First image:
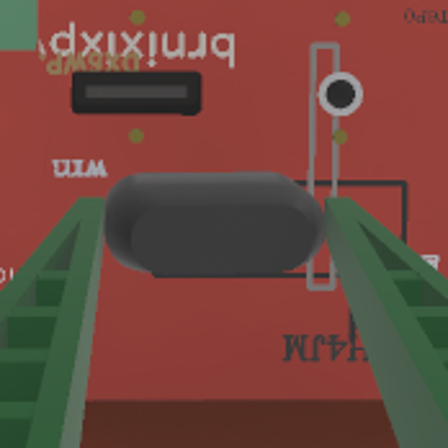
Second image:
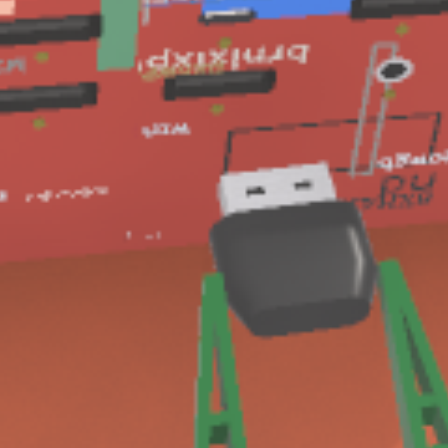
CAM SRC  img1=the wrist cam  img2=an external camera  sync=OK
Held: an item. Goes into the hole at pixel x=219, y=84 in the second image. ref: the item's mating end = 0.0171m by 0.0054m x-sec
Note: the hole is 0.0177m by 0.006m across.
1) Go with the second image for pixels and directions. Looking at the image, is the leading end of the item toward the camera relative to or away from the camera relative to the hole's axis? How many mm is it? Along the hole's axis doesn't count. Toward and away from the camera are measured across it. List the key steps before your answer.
Tip at [272, 179], hole at [219, 84]
Gap along the axis ≈ 10.3 mm
Pushed straight in, it lands at [261, 127]
Its miss has a component of 50.4 px away from the camera
Scale that way ≈ 3.87 px/mm
Offset = 50.4 / 3.87 = 13.0 mm
Answer: 13.0 mm away
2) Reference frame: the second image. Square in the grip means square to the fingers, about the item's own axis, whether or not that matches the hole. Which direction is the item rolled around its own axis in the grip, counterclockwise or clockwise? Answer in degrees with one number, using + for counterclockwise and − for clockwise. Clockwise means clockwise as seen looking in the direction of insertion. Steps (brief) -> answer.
Across its tip, its midline runs from [218, 185] to [325, 172]
Square in the fingers, that would run from [218, 185] to [325, 173]
So it's rolled about 0°
Answer: 0
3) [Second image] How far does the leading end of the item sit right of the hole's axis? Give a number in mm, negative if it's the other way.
5.1
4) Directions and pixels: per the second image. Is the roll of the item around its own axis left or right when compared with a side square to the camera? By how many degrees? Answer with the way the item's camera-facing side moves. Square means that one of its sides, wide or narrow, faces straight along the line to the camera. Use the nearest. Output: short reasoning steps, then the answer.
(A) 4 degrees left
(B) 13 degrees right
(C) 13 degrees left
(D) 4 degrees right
Across its tip, its midline runs from [218, 185] to [325, 172]
Square to the camera, that would run from [219, 194] to [325, 164]
So it's rolled about 13° right
Answer: B
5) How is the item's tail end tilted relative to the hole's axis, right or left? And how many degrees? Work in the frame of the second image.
3 degrees right
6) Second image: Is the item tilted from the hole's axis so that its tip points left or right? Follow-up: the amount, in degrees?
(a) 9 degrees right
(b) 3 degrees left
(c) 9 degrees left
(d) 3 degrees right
b
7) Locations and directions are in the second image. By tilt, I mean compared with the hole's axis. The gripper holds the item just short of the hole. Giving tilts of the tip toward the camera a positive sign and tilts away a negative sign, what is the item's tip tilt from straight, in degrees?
-5°
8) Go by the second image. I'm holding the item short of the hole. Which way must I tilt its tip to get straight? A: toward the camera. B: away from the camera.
A
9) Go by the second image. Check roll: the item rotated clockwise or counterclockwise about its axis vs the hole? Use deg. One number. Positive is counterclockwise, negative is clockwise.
1
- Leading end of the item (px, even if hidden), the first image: [197, 197]
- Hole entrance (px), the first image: [136, 92]
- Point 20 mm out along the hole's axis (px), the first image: [138, 118]
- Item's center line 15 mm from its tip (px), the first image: [209, 218]
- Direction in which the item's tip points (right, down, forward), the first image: [-0.06, 0.04, 1.00]
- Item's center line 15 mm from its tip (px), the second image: [292, 252]
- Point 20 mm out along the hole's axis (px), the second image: [239, 188]
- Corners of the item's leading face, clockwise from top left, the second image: [219, 174], [327, 161], [324, 184], [217, 197]
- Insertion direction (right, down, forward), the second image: [-0.20, -0.71, 0.67]
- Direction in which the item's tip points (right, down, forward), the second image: [-0.23, -0.65, 0.73]
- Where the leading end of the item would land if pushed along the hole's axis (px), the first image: [192, 179]
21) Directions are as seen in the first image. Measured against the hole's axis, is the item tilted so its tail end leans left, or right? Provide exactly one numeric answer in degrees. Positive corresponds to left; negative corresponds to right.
-2
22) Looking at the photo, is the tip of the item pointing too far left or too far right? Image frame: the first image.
It's pointing too far left.
